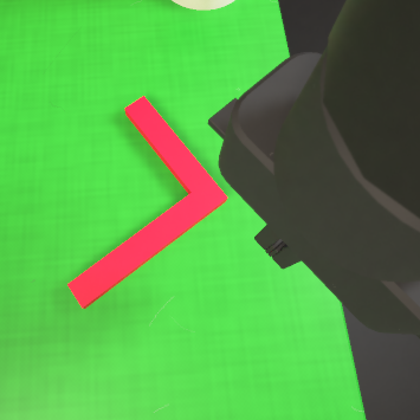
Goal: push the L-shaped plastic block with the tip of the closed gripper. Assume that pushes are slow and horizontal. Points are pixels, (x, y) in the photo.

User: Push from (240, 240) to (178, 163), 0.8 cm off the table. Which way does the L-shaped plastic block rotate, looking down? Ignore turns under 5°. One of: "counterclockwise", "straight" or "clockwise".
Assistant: counterclockwise

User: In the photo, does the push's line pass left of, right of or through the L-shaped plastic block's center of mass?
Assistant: Right of it

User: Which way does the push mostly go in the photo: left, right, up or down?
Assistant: up
